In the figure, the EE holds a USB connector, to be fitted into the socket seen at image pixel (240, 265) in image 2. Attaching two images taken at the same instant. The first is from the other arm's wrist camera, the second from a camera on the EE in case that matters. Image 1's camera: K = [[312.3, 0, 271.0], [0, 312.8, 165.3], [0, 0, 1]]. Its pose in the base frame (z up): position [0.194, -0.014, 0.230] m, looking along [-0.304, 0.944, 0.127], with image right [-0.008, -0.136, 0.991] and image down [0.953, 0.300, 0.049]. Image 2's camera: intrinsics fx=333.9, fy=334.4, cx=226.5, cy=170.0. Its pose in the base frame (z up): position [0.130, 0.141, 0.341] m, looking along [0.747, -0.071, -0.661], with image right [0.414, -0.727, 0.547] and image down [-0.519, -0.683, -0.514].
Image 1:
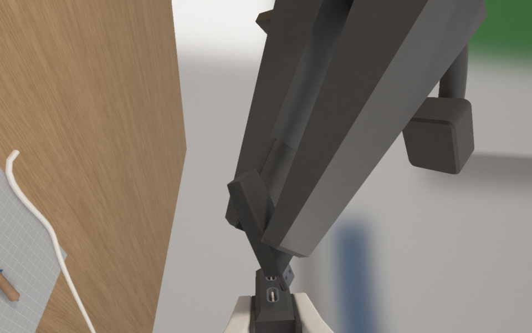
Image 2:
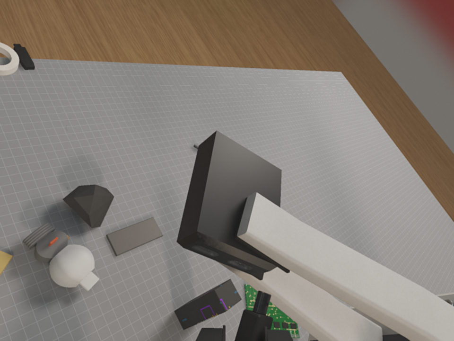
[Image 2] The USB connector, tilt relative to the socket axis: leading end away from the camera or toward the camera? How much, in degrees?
Toward, 17 degrees
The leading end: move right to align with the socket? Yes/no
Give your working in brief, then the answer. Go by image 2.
Leading end at (265, 292), socket at (240, 265)
Gap along the axis ≈ 8.2 mm
Pushed straight in, it lands at (266, 269)
Its miss has a component of 26.6 px right
Scale that way ≈ 2.82 px/mm
Offset = 26.6 / 2.82 = 9.4 mm
Final answer: No
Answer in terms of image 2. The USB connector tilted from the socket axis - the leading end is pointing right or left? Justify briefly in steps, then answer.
Leading end at (265, 292)
10 mm back along its center line: (256, 322)
If it were straight, that would be at (263, 323)
The difference has a component of 6.5 px left
At about 3.07 px/mm, that's 6.5 / 3.07 = 2.1 mm
Its back end leans asin(2.1 / 10) = 12° that way, so its leading end points right
Final answer: Right
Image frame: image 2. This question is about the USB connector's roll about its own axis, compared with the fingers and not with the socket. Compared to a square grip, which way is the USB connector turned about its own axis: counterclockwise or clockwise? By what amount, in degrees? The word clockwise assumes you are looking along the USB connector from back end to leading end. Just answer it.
Counterclockwise, 27 degrees
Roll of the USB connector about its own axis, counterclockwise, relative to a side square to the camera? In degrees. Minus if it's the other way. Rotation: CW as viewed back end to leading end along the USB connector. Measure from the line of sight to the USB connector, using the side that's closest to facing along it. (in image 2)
23
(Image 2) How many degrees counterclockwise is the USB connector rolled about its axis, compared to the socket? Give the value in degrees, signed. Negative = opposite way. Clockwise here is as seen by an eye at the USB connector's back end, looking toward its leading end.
-28
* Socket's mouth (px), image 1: (272, 294)
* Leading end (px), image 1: (288, 283)
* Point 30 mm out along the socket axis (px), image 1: (270, 213)
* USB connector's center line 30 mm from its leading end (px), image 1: (253, 202)
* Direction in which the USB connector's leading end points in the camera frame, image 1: [0.38, 0.91, 0.15]
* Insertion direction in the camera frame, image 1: [0.03, 0.99, 0.13]
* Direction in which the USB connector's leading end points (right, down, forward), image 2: [0.32, -0.90, 0.29]
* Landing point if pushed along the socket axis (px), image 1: (289, 306)
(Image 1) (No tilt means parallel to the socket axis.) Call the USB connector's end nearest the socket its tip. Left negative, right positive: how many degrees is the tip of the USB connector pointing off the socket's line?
21°
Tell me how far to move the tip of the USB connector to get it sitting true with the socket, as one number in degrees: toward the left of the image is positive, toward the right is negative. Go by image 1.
21°
